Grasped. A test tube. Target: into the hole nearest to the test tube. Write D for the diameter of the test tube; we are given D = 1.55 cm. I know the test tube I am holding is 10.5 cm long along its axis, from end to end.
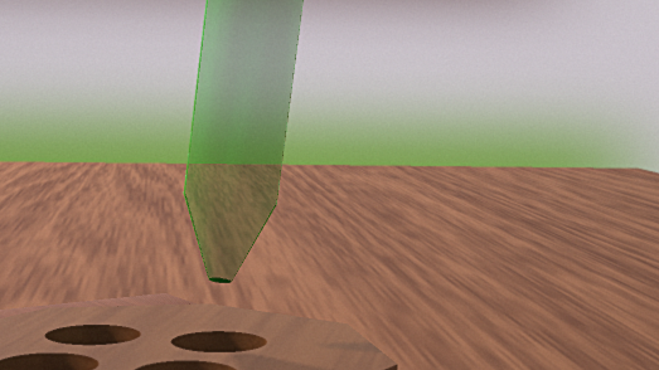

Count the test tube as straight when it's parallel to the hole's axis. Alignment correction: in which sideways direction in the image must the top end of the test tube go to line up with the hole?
Left

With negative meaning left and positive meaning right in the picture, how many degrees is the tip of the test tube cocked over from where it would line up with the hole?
-6°

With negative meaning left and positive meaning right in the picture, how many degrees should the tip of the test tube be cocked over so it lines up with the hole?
6°

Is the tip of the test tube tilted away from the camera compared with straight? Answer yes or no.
yes
